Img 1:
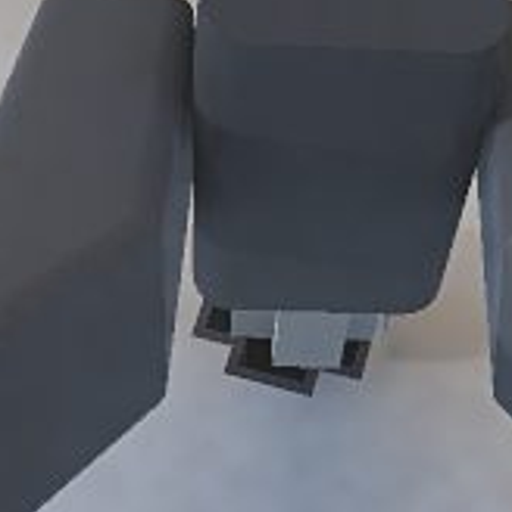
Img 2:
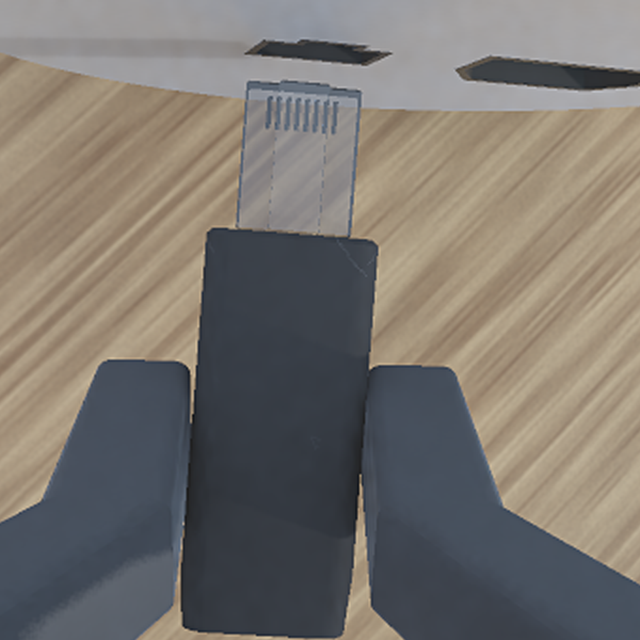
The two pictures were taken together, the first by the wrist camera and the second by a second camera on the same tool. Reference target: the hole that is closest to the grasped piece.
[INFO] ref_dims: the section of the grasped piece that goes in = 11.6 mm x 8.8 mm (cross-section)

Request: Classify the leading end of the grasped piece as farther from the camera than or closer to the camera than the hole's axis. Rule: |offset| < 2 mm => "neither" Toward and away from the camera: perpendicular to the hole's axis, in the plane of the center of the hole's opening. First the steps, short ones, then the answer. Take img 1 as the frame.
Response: Img 1: tip at (308, 298), hole at (291, 306)
Img 2: tip at (304, 89), hole at (317, 53)
Let g be the gap along the axis, d the offset away from img 1's camera, and s the offset to the right in img 1
s ≈ 1.3 mm
In img 1 it looks 0.6 mm out along the axis: 0.33 g + 0.94 d - 0.01 s = 0.6
In img 2 it looks 3.7 mm out along the axis: 0.98 g + 0.18 d = 3.7
Solving: g = 3.9 mm, d = -0.7 mm
Final answer: neither
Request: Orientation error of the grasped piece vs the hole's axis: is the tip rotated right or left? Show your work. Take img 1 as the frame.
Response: Tip at (308, 298)
30 mm back along its center line: (331, 135)
If it were straight, that would be at (313, 138)
The difference has a component of 18.5 px right
At about 15.58 px/mm, that's 18.5 / 15.58 = 1.2 mm
Its tail end leans asin(1.2 / 30) = 2° that way, so its tip points left
Final answer: Left
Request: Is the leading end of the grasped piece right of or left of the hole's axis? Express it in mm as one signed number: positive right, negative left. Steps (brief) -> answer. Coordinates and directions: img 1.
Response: Tip at (308, 298), hole at (291, 306)
Gap along the axis ≈ 3.9 mm
Pushed straight in, it lands at (307, 315)
Its miss has a component of 16.2 px right
Scale that way ≈ 12.77 px/mm
Offset = 16.2 / 12.77 = 1.3 mm
Final answer: 1.3
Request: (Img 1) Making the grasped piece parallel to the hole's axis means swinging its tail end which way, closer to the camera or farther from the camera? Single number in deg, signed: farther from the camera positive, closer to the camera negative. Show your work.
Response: If it were straight, the grasped piece would be seen about 20° from end-on
It's seen about 20° from end-on
Its tail end leans 20 - 20 = 0°
Final answer: 0
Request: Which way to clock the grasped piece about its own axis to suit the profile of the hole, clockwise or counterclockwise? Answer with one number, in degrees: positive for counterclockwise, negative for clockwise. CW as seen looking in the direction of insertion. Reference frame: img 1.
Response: -14
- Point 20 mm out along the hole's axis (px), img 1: (292, 210)
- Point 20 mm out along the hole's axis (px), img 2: (310, 246)
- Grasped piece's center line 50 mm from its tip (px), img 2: (266, 571)
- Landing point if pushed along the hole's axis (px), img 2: (305, 51)
